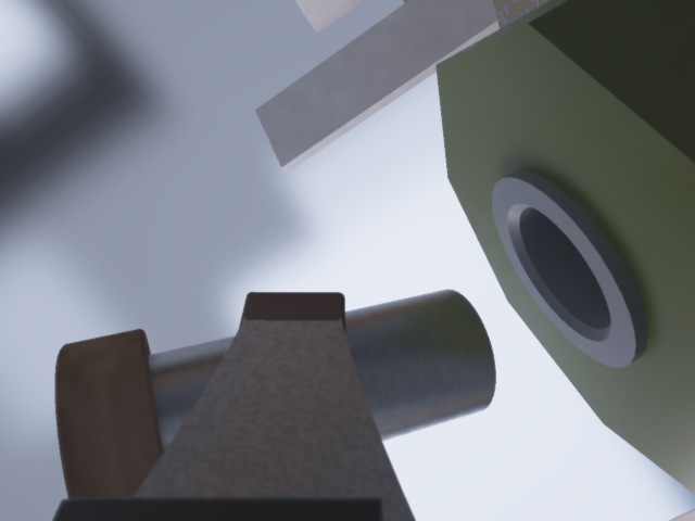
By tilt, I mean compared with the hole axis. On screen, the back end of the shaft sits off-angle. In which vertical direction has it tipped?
Up
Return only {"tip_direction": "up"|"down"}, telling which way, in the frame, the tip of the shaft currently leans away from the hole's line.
{"tip_direction": "down"}
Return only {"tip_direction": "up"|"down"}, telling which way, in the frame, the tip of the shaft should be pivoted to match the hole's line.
{"tip_direction": "up"}
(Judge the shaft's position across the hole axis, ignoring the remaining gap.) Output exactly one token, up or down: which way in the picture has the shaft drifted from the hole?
down
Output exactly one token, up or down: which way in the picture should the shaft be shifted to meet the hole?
up
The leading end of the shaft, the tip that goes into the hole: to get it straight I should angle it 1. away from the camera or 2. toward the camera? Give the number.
2
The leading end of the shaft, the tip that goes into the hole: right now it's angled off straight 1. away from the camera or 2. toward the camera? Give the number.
1
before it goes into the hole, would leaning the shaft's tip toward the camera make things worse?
no
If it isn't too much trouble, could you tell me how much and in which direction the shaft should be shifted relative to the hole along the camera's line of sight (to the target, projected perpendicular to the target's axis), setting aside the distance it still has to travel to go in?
3.2 mm away from the camera
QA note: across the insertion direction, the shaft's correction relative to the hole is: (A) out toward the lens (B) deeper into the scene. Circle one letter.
B
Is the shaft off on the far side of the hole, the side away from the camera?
No
